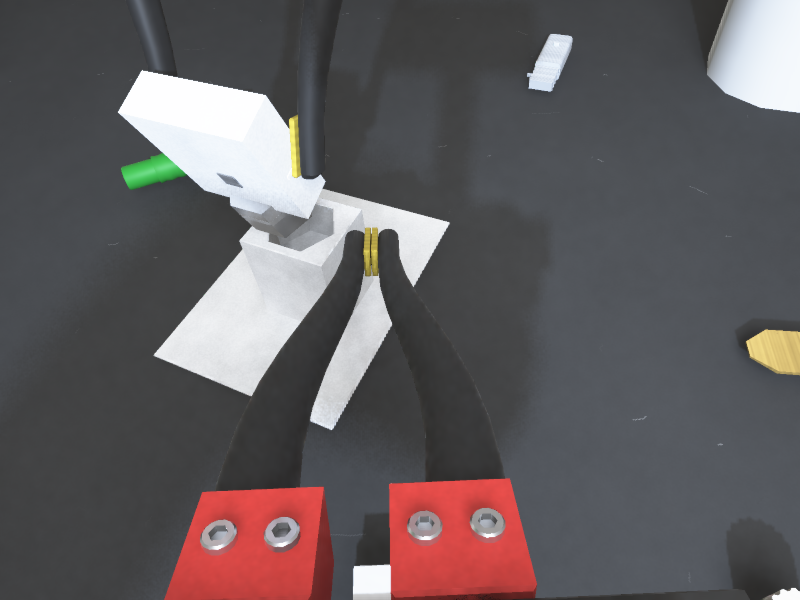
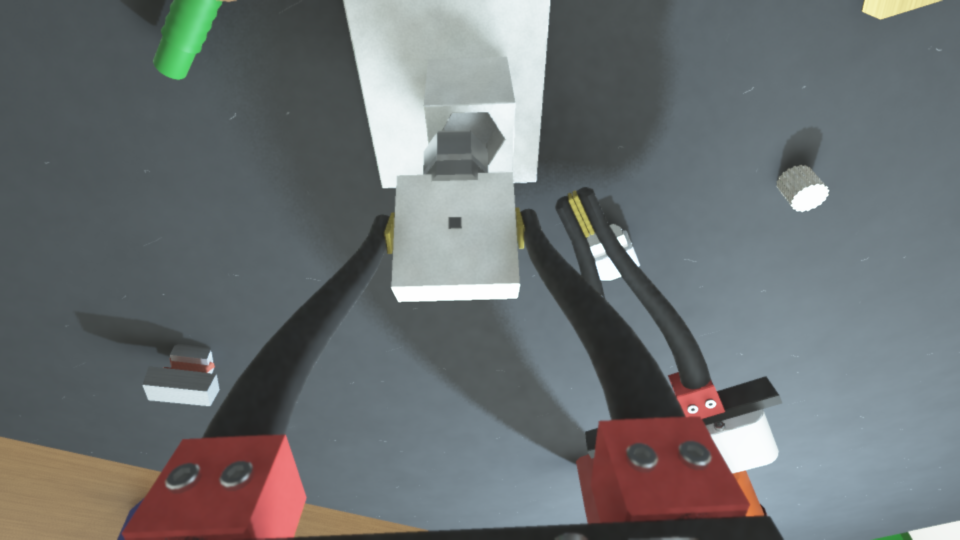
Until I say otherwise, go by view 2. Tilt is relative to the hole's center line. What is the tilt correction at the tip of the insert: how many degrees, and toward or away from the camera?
21° away from the camera

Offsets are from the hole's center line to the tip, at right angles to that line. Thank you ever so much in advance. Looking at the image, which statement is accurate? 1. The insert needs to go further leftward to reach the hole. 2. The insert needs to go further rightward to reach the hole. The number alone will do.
2
